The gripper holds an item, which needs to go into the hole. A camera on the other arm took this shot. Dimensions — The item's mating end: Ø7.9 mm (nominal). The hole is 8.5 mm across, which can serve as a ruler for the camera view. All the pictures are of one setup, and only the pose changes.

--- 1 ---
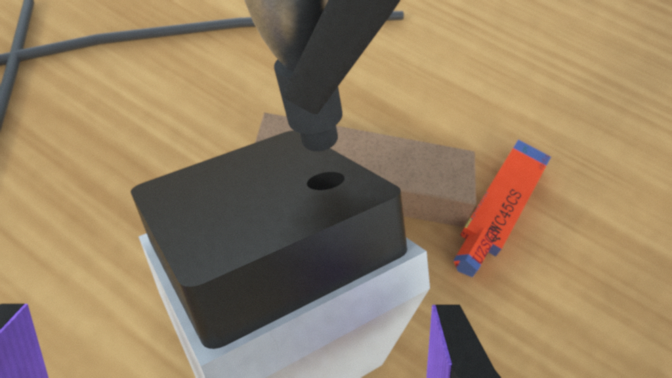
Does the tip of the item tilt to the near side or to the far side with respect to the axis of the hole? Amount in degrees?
15 degrees to the far side
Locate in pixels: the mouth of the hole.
[325, 180]

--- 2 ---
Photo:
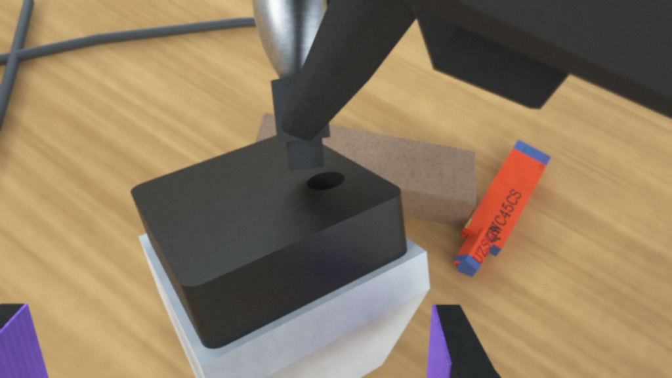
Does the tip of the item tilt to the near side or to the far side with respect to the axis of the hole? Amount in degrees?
20 degrees to the near side
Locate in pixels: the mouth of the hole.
[325, 180]

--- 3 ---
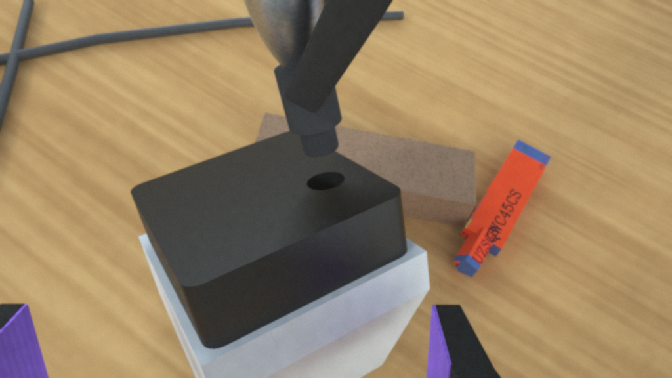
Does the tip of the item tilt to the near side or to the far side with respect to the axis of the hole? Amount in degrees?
1 degree to the far side
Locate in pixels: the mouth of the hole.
[325, 180]

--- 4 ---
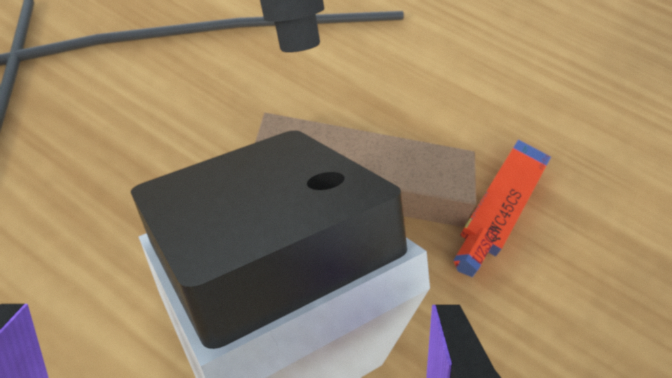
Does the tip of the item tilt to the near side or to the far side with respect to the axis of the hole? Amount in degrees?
0 degrees
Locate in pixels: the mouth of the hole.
[325, 180]

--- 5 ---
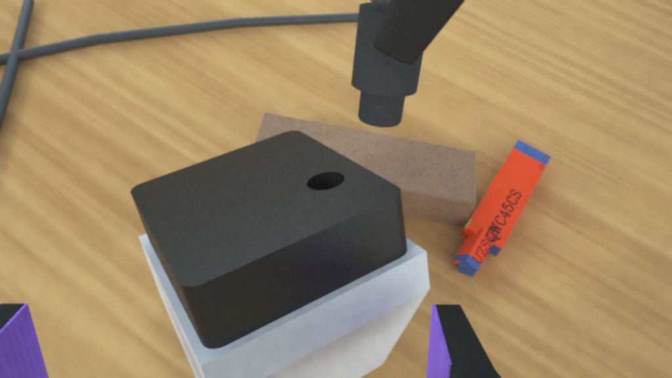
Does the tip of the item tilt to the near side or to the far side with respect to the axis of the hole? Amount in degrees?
1 degree to the far side
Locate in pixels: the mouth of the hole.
[325, 180]

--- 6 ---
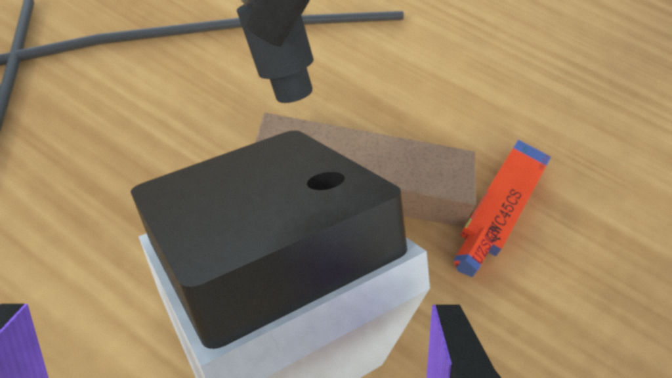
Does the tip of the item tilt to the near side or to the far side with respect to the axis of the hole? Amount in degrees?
3 degrees to the far side
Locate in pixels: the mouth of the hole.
[325, 180]

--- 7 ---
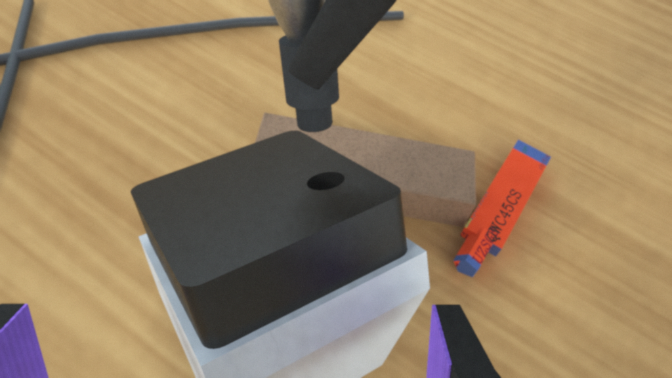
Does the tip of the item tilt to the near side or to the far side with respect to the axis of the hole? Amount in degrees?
5 degrees to the far side
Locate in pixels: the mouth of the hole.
[325, 180]

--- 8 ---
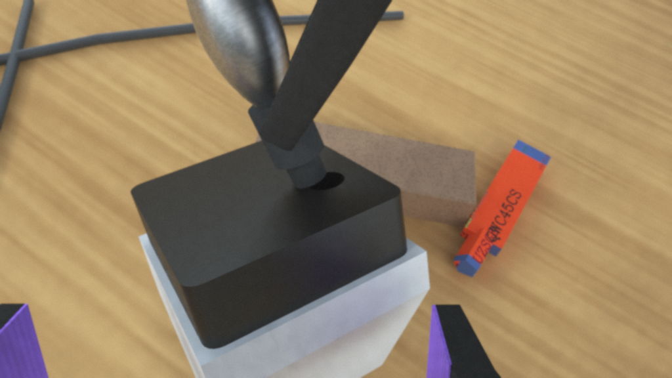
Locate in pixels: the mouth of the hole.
[325, 180]
